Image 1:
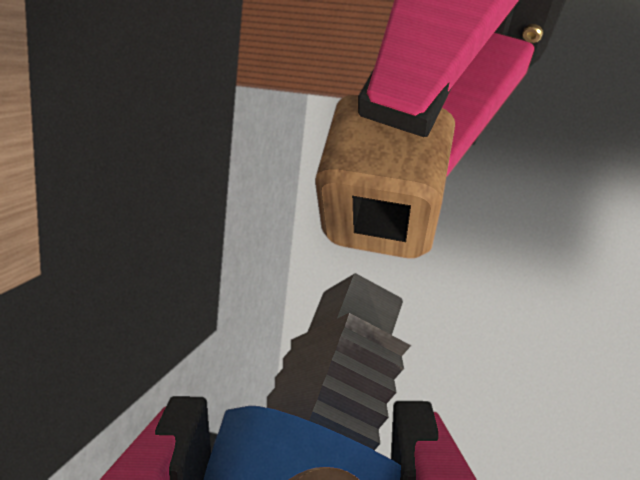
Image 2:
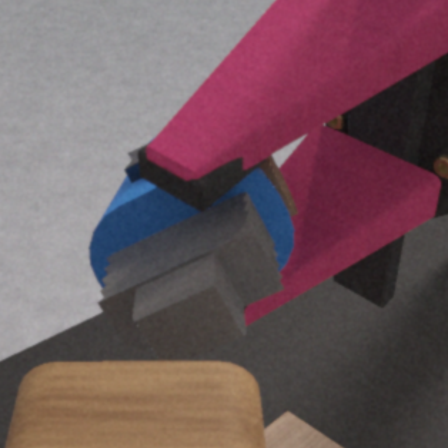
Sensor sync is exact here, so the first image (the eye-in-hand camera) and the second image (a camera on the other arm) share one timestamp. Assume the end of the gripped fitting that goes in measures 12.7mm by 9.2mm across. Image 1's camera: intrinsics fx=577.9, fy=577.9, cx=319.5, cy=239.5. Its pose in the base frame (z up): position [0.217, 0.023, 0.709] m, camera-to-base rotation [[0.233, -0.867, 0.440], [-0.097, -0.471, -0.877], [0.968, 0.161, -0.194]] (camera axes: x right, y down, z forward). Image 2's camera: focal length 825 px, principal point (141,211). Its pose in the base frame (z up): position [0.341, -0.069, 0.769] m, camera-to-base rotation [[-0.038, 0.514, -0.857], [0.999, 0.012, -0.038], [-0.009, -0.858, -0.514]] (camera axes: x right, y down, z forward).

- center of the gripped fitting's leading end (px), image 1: (362,293)
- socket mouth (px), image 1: (380,220)
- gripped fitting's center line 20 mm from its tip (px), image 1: (319,409)
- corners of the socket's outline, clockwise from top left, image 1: (352,195), (411,205), (406,242), (353,233)
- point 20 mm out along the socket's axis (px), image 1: (358,320)
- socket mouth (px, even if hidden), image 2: (156,418)
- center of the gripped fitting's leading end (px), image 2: (189,328)
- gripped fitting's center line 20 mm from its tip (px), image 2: (190,260)
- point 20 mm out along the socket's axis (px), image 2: (159,313)
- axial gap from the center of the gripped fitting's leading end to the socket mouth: 1.7 cm
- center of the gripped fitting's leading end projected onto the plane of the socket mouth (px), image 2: (191,418)
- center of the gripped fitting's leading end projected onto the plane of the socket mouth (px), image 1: (381,208)
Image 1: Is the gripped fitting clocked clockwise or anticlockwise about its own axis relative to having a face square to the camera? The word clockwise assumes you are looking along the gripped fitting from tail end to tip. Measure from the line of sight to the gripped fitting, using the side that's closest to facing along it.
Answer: clockwise
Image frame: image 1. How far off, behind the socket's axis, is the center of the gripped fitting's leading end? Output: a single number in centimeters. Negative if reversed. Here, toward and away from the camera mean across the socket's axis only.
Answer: -0.4
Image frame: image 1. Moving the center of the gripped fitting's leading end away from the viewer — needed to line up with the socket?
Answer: yes
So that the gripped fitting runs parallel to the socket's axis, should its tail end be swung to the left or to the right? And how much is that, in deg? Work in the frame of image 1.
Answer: 7° right
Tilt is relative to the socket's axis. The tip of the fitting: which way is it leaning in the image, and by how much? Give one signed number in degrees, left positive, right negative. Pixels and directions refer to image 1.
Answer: -7°
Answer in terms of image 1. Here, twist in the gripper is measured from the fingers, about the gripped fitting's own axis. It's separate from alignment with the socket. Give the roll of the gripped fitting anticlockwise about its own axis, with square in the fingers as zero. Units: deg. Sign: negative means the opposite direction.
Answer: -25
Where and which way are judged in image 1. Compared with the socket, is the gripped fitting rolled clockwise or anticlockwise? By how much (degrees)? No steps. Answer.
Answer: 27° clockwise
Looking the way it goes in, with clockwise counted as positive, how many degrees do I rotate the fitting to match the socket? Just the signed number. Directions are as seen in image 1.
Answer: -27
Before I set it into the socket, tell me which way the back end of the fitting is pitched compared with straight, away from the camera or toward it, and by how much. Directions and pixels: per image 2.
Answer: Away from the camera by 7°
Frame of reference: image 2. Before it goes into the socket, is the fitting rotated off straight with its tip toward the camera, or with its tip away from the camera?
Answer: It's rotated with its tip toward the camera.
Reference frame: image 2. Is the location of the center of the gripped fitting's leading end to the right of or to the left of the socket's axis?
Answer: right
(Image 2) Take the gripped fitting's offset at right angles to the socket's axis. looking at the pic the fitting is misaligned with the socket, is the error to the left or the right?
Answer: to the right
